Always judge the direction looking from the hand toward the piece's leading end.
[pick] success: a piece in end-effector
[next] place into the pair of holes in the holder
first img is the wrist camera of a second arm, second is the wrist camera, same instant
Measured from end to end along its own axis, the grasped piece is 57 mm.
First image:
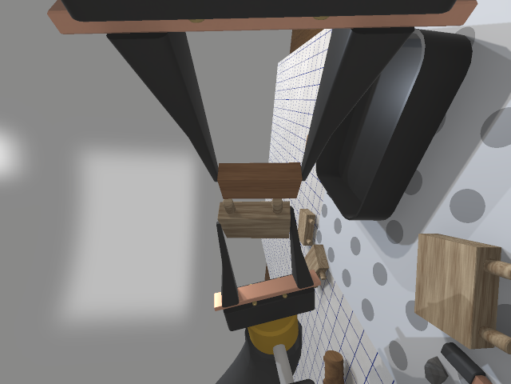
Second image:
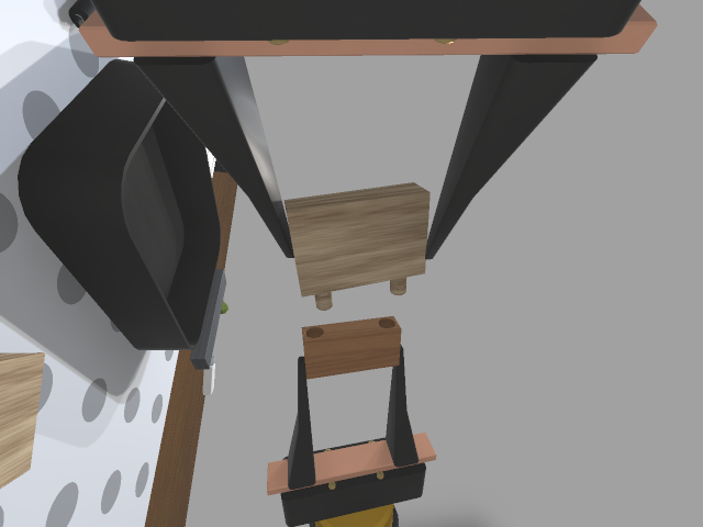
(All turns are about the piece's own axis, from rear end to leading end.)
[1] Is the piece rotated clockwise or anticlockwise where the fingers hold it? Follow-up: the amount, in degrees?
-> 15 degrees anticlockwise
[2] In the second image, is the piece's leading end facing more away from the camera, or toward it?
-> away
